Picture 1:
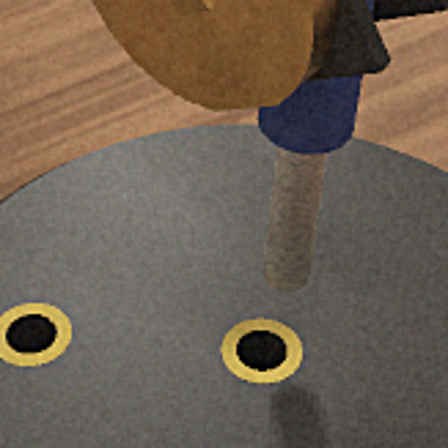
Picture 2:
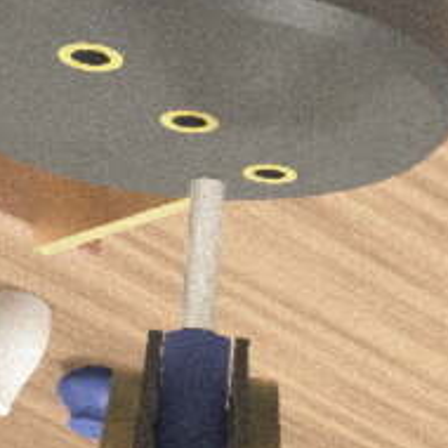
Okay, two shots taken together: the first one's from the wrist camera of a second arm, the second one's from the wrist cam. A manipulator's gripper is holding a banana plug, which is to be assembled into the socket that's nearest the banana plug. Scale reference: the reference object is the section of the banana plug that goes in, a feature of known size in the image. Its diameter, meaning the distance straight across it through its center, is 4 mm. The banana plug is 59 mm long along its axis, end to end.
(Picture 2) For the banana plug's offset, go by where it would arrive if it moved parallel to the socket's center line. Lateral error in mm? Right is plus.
2.8 mm
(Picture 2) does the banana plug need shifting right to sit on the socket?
no
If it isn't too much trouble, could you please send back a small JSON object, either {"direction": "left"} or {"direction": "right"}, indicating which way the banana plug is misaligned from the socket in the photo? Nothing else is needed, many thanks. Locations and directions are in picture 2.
{"direction": "right"}
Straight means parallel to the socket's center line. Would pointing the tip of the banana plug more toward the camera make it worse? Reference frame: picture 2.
Yes
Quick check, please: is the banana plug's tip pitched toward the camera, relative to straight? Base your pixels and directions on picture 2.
Yes
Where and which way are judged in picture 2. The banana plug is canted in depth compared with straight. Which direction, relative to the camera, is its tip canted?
Toward the camera
